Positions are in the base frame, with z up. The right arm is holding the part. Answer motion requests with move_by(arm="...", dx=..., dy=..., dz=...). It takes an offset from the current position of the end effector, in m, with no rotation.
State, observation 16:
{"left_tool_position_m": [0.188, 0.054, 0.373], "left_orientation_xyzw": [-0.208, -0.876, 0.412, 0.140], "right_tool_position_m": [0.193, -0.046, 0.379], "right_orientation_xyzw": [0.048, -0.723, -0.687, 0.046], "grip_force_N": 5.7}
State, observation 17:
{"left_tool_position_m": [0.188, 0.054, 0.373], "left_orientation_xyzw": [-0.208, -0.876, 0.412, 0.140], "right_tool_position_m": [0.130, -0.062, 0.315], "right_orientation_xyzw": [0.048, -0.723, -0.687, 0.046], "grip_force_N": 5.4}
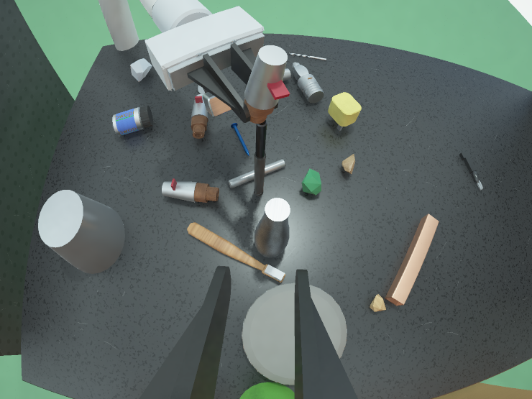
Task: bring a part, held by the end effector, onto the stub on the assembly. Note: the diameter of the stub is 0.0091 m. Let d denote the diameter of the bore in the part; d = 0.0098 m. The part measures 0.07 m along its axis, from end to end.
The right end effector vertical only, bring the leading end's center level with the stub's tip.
move_by(arm="right", dx=0.000, dy=0.000, dz=-0.008)
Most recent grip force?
5.4 N
